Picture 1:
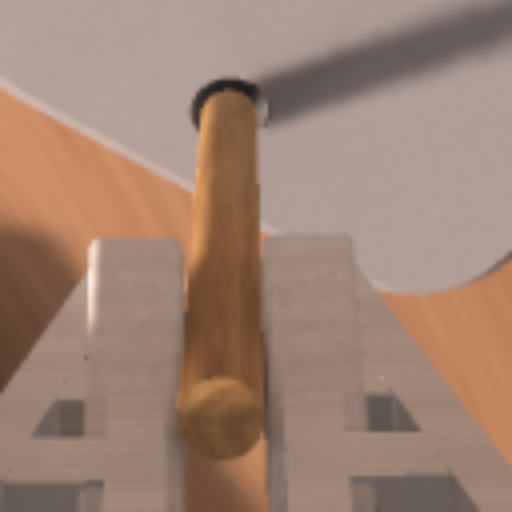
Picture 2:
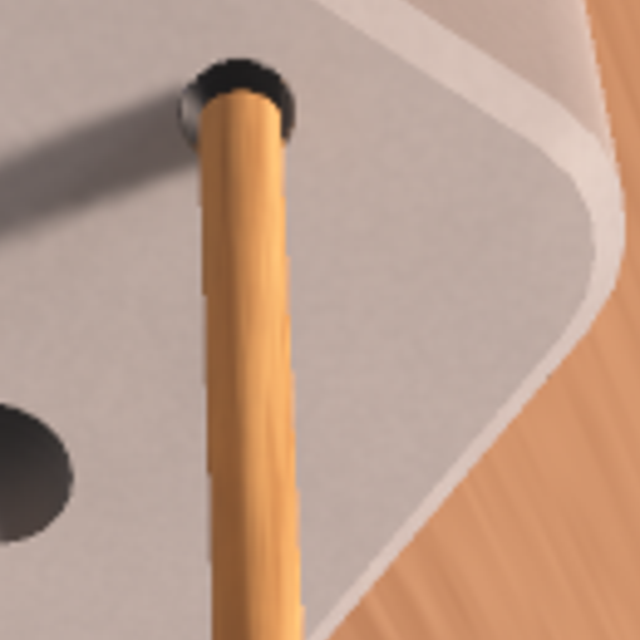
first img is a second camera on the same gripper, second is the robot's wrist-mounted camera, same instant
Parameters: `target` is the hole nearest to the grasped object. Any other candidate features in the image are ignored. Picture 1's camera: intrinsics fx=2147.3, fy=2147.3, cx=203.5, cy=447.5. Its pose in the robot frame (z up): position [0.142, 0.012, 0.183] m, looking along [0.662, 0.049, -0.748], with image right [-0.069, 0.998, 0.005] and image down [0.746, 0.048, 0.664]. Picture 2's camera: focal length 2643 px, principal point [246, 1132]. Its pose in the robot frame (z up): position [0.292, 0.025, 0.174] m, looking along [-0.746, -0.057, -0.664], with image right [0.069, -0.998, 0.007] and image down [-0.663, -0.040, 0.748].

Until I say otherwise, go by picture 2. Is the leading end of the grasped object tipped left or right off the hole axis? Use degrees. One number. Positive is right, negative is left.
-1.1
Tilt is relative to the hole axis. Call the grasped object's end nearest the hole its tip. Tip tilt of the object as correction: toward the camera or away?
As correction, the tip should be tilted 19.9° away from the camera.
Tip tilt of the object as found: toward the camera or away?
As found, the tip is tilted 19.9° toward the camera.
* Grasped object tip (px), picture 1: [229, 118]
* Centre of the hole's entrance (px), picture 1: [230, 111]
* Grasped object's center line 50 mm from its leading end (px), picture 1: [223, 339]
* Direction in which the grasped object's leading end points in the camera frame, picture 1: [0.02, -0.37, 0.93]
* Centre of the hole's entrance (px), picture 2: [237, 114]
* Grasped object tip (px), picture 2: [239, 122]
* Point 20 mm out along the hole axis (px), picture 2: [239, 334]
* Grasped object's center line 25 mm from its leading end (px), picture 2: [254, 550]
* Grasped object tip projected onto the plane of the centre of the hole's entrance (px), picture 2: [239, 113]
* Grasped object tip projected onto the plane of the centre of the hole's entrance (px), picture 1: [229, 111]
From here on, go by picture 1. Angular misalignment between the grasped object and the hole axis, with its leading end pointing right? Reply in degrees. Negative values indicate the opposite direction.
0.7
